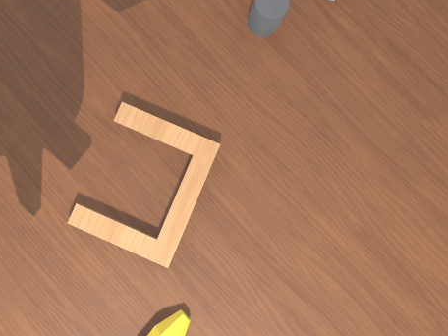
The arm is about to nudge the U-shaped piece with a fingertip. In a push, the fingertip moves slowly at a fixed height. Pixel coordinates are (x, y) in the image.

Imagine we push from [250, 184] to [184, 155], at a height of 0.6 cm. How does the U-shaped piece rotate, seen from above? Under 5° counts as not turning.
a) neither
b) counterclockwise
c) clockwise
b
